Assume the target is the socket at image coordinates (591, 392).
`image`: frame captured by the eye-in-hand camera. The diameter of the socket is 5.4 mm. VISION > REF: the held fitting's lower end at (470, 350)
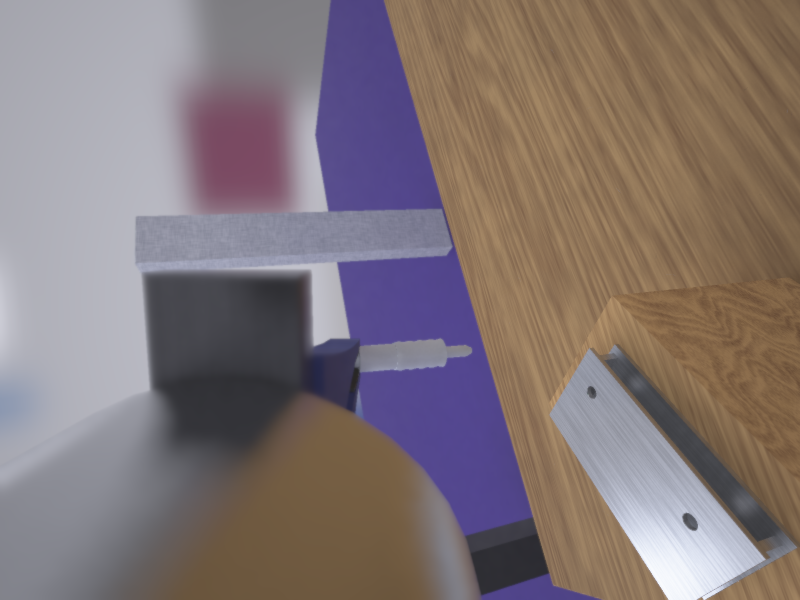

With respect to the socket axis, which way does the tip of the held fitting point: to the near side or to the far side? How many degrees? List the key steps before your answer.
If it were straight, the held fitting would be seen about 63° from end-on
It's seen about 64° from end-on
Its rear end leans 64 - 63 = 1° to the far side, so its tip points to the near side
Answer: 1 degree to the near side
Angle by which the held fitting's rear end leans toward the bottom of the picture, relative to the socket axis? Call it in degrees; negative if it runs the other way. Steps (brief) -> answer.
Tip at (470, 350)
30 mm back along its center line: (405, 355)
If it were straight, that would be at (406, 358)
The difference has a component of 3.5 px toward the top of the picture
At about 2.42 px/mm, that's 3.5 / 2.42 = 1.4 mm
Its rear end leans asin(1.4 / 30) = 3° that way, so its tip points toward the bottom of the picture
Answer: -3
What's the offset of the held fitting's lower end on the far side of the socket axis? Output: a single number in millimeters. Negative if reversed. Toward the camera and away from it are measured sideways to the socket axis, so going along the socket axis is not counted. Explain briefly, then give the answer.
Tip at (470, 350), socket at (591, 392)
Gap along the axis ≈ 49.5 mm
Pushed straight in, it lands at (565, 337)
Its miss has a component of 12.8 px to the far side
Scale that way ≈ 1.48 px/mm
Offset = 12.8 / 1.48 = 8.6 mm
Answer: 8.6
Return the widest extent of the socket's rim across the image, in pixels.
13
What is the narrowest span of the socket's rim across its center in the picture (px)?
8
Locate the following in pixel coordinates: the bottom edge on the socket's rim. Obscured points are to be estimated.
(592, 398)
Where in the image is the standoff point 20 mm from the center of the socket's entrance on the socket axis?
(553, 399)
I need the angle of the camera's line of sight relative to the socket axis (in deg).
50
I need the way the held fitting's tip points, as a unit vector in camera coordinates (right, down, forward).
[0.96, -0.04, 0.29]
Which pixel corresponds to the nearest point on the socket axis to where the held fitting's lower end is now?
(492, 410)
